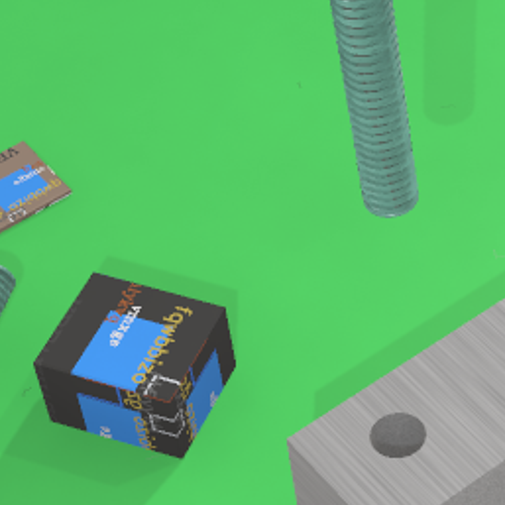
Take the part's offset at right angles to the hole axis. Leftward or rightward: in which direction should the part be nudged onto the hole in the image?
Leftward
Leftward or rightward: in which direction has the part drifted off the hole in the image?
Rightward
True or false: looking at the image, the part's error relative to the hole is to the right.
True
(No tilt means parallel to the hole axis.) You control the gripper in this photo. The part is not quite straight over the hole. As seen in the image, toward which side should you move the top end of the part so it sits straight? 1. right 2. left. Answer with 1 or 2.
1
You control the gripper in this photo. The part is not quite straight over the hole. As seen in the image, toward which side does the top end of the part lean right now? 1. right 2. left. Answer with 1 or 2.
2
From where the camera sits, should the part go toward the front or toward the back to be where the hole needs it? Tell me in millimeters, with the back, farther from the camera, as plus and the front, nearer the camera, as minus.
-9.6 mm
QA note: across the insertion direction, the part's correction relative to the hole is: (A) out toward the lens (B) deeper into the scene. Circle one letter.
A
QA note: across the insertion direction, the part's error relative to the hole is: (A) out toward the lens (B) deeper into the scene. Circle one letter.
B
